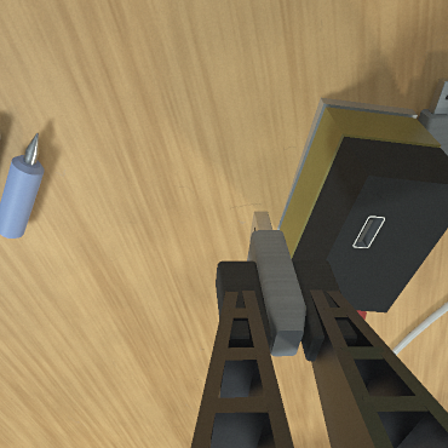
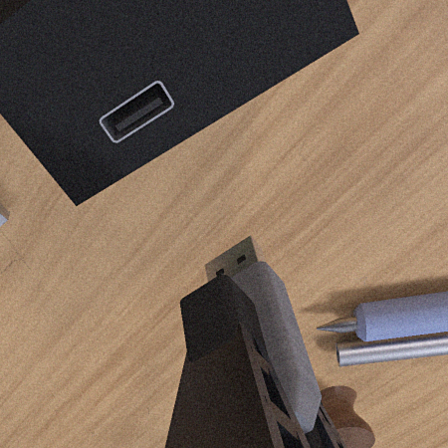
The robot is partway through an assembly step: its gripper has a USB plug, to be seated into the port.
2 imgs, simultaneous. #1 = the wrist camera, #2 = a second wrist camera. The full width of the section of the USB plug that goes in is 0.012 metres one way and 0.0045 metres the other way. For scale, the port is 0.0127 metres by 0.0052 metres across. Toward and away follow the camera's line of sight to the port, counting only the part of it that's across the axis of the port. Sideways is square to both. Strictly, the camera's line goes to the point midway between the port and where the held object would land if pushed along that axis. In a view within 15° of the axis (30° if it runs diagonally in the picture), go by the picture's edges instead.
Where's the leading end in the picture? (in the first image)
x=258, y=225

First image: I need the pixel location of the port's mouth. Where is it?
x=368, y=232

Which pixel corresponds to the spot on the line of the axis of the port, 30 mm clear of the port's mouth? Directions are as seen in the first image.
x=402, y=296

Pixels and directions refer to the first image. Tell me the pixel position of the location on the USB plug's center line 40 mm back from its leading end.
x=280, y=317

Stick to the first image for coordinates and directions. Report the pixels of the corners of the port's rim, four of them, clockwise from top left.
x=369, y=216, x=384, y=218, x=367, y=247, x=353, y=246

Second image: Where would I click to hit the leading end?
x=232, y=256

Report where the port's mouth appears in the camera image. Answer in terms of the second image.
x=136, y=112

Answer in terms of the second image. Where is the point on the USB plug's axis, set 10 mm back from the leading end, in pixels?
x=239, y=285

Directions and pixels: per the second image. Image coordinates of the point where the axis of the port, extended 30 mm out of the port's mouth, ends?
x=145, y=200

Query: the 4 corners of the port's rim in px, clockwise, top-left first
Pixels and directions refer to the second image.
x=100, y=120, x=158, y=81, x=173, y=104, x=115, y=141

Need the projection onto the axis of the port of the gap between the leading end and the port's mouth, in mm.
1.4 mm

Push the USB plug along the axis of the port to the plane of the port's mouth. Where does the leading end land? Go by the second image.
x=231, y=252

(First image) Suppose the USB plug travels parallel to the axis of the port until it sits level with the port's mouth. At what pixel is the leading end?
x=257, y=223

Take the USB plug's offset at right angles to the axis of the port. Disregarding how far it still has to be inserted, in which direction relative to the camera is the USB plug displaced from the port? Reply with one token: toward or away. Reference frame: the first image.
toward

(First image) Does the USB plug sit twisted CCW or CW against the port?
It sits twisted 7.0° CCW.

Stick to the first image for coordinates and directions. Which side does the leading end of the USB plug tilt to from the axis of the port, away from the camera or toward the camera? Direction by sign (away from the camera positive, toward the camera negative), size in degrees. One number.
0.0

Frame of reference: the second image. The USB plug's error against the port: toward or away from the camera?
Away

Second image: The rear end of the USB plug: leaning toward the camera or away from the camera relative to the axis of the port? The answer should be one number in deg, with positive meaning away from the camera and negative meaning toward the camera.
0.0
